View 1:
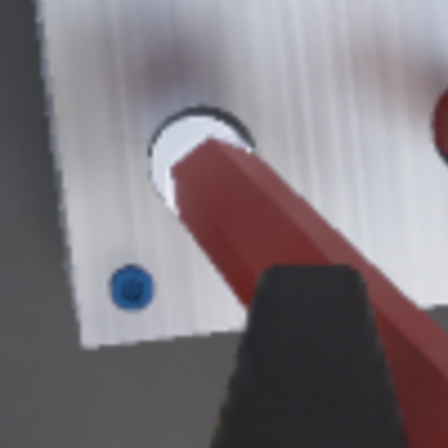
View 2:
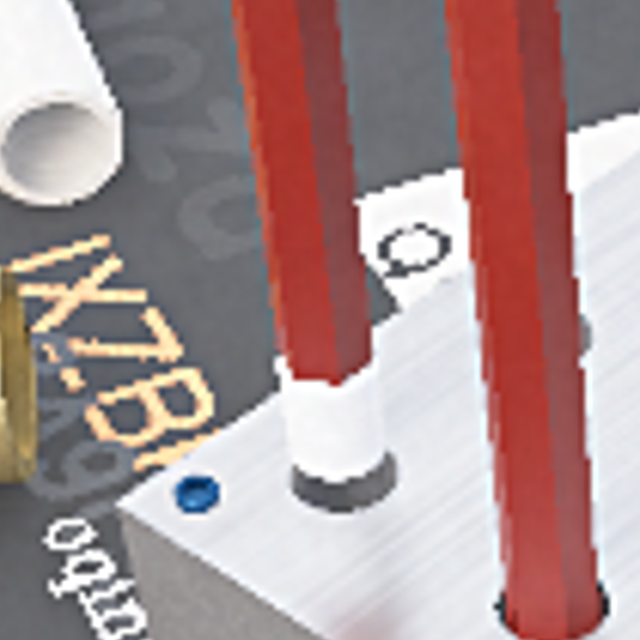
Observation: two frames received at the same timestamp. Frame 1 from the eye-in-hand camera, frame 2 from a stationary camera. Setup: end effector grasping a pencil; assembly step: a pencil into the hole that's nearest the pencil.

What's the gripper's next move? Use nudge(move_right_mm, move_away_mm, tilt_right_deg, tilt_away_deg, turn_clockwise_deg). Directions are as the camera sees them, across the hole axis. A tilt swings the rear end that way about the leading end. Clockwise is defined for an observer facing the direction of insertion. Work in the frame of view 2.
nudge(0.2, -0.8, -1, 2, 0)
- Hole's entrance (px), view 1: (202, 160)
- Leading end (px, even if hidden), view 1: (196, 162)
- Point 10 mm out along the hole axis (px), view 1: (212, 177)
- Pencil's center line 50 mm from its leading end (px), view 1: (287, 265)
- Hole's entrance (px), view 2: (344, 475)
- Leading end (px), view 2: (338, 453)
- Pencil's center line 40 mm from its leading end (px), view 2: (299, 128)
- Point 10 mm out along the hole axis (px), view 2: (332, 398)
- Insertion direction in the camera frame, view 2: [-0.03, 0.65, 0.76]
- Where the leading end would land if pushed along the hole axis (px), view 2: (341, 470)
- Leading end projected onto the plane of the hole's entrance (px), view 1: (194, 158)
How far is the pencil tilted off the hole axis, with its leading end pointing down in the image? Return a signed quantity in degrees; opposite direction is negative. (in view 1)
0
